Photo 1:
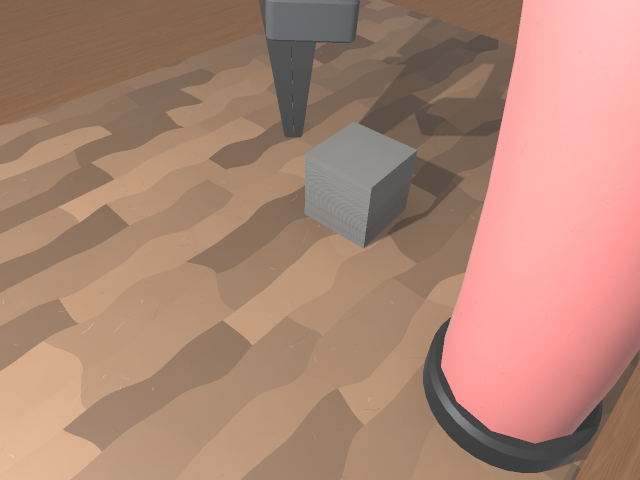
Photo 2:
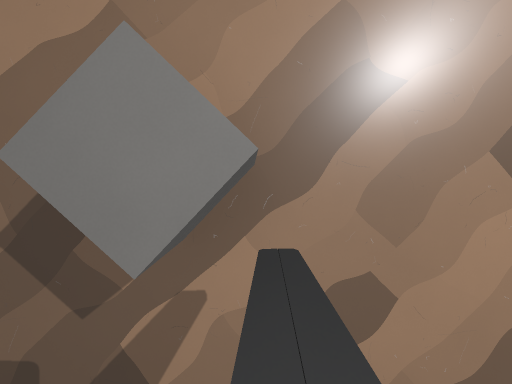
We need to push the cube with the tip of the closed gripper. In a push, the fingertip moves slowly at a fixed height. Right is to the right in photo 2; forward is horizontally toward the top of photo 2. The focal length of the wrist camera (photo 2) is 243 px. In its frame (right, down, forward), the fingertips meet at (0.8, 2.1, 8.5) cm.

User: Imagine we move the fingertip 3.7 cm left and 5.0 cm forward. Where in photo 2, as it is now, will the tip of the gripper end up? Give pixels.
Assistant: (168, 109)

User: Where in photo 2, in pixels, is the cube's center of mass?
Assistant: (161, 161)

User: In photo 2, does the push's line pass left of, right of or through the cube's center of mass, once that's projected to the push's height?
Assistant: Right of it

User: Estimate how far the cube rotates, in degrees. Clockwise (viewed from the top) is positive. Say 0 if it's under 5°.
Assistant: -35
